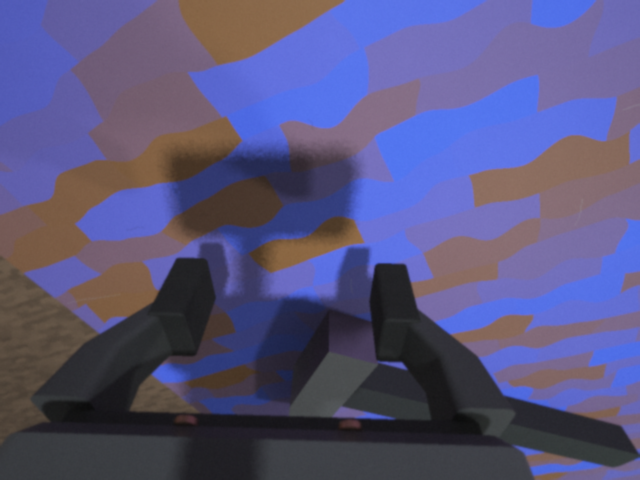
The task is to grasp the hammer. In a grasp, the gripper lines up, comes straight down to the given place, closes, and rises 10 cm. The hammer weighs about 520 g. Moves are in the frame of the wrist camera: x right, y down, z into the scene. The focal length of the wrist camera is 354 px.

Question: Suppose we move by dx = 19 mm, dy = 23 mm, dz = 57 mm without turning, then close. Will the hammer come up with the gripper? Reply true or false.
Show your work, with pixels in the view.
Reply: Open fingertips: (283, 311) and (393, 315)
Their height above the table: 8 mm
Way in: clear.
The fingers overlap it by 18 mm from their tips.
They only catch its edge, so the first finger pushes it aside.
Answer: false
